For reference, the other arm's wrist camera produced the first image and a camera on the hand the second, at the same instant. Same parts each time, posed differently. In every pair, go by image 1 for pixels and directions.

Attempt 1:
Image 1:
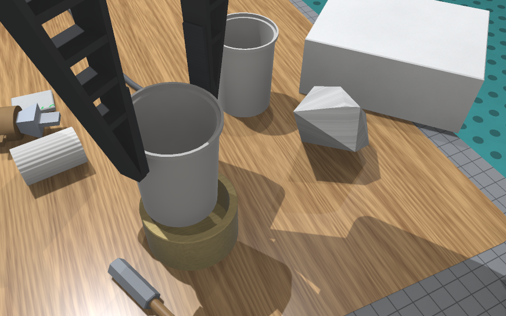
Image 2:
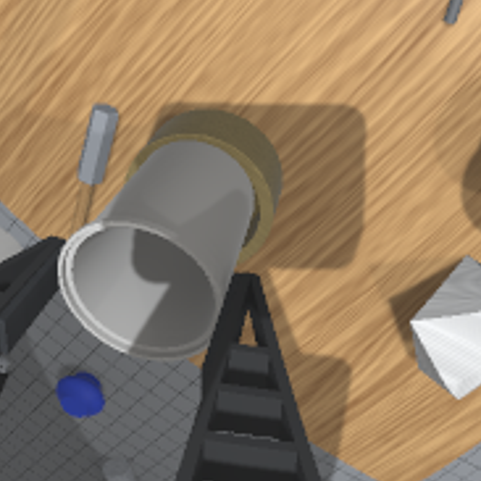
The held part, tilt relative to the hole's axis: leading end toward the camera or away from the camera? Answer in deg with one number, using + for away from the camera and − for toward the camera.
3.4

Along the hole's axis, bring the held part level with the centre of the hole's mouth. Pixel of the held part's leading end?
[180, 197]

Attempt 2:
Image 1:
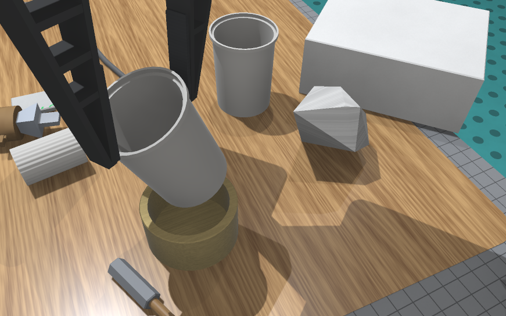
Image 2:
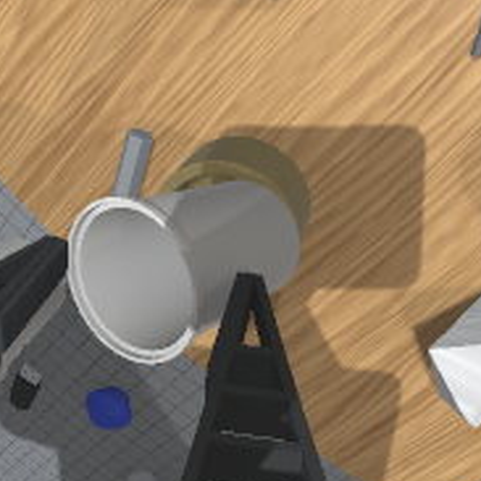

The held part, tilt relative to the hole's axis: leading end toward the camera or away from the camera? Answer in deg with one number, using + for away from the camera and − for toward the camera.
8.8

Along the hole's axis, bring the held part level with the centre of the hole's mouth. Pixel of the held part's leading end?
[193, 185]

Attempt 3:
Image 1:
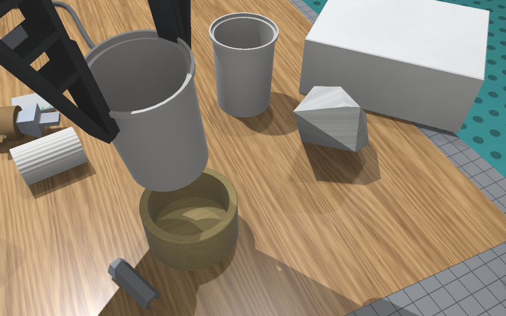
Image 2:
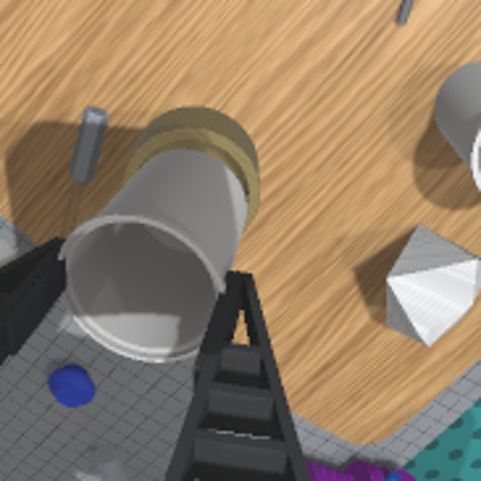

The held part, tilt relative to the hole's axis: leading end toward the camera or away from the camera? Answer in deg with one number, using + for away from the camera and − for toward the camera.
7.0

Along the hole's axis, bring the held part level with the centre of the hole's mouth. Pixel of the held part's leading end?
[175, 194]

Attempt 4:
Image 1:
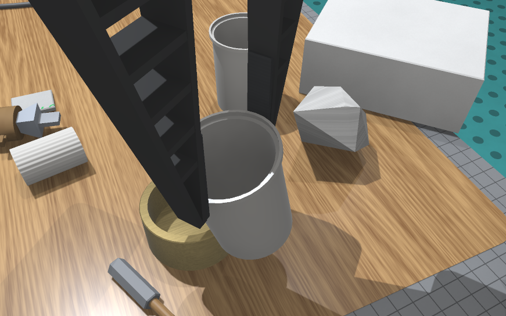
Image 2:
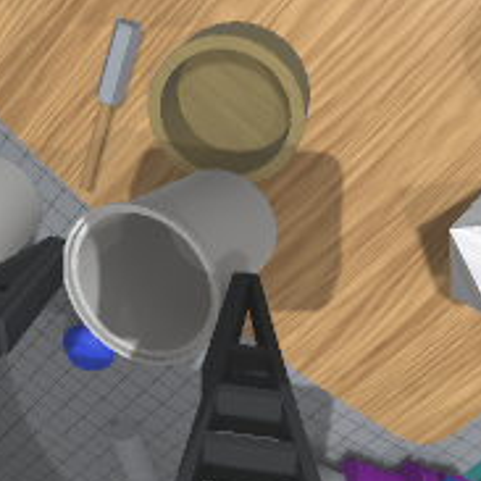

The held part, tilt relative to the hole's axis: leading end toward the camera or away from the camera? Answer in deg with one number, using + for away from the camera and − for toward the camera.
5.6

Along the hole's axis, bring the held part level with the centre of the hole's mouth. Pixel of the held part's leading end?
[253, 228]
